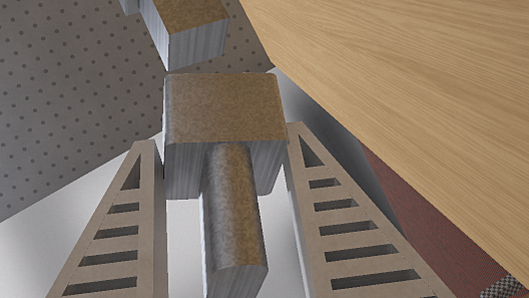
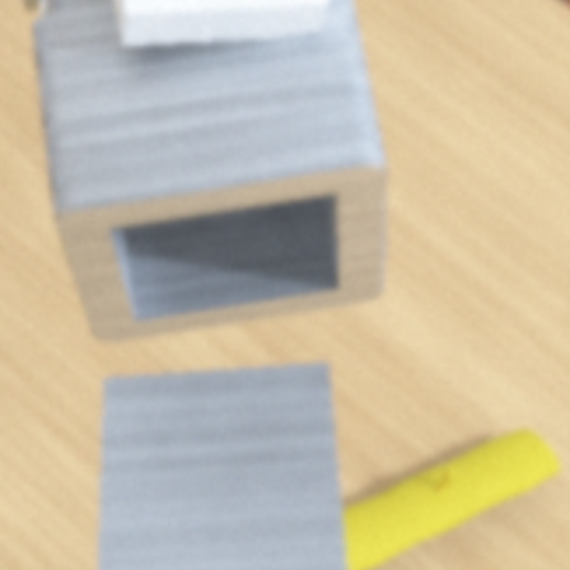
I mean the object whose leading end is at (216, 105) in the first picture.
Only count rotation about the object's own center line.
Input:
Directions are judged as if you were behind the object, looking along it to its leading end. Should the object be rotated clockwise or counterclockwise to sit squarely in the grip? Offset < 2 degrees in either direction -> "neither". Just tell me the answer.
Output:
counterclockwise
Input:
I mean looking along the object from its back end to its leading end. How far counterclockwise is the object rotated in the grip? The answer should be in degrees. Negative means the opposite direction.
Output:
-10
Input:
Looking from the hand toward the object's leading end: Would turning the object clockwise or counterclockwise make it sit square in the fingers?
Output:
counterclockwise
